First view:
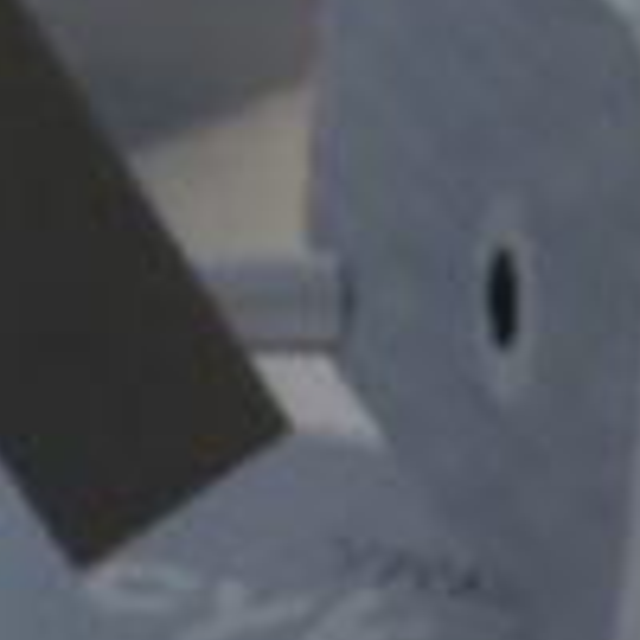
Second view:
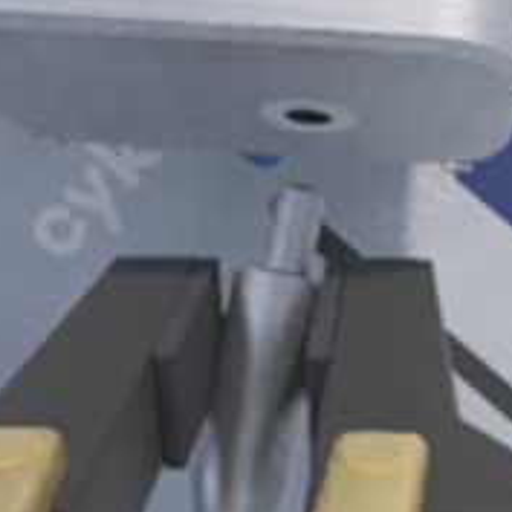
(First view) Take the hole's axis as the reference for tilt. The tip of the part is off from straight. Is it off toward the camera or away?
toward

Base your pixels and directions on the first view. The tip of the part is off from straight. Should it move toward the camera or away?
away
